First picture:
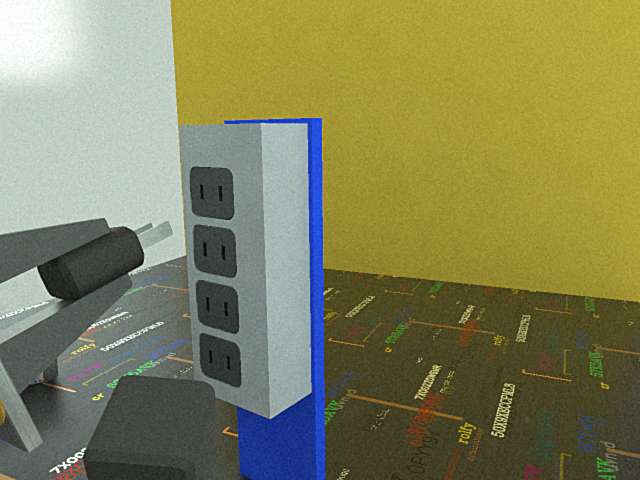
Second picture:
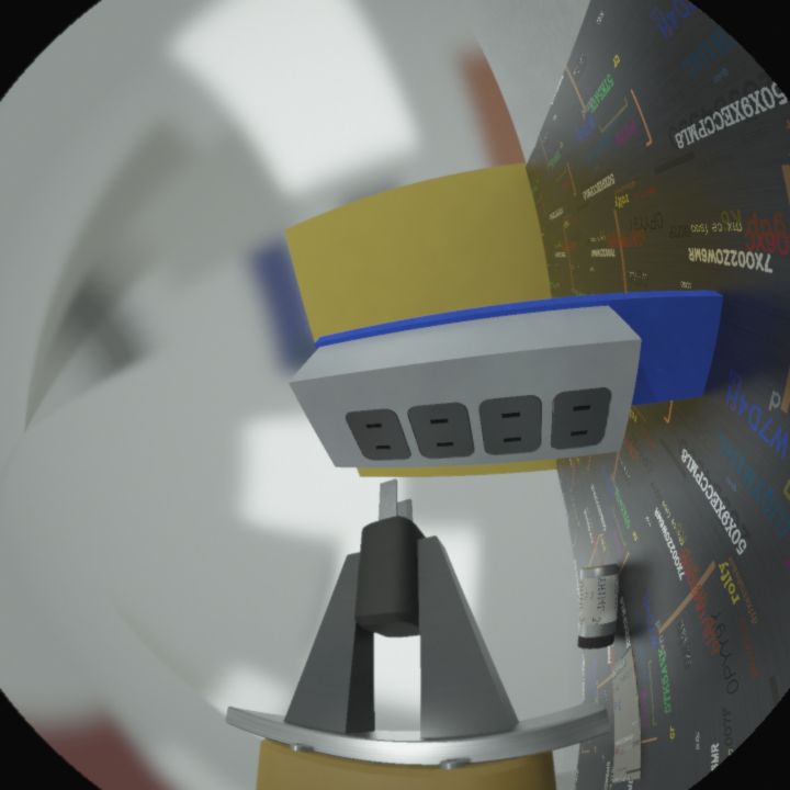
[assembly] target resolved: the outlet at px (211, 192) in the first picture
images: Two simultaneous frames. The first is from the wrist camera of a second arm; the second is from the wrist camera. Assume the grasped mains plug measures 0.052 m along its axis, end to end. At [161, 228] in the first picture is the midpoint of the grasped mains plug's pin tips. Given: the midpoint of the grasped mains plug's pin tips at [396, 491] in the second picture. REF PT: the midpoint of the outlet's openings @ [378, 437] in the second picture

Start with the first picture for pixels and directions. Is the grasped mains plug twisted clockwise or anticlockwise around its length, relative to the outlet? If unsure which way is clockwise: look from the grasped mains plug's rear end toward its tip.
Anticlockwise
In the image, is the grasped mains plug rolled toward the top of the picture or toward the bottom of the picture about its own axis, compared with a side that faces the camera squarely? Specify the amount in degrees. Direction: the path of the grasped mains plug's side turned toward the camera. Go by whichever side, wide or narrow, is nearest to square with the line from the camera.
Down, 12.0°
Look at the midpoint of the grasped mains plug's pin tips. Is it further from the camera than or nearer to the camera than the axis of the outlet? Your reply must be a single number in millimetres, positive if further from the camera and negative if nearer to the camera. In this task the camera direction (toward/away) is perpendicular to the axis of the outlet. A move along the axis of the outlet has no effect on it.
6.4
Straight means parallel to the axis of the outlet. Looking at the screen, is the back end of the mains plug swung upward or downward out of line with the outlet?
downward
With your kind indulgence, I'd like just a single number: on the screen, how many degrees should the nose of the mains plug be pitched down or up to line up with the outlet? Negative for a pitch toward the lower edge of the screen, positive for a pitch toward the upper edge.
-13.8°
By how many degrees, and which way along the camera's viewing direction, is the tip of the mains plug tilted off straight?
2.0° toward the camera
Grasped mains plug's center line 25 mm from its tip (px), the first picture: [113, 251]
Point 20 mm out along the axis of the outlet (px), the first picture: [176, 197]
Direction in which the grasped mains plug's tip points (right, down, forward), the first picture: [0.57, -0.40, 0.72]
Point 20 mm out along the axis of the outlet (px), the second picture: [365, 472]
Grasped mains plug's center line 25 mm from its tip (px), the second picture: [396, 551]
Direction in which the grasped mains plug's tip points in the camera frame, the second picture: [0.00, -0.54, 0.84]
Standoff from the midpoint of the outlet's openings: 26.0 mm
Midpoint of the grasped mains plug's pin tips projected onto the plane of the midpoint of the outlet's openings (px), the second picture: [410, 442]
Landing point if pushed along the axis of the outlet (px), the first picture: [206, 220]
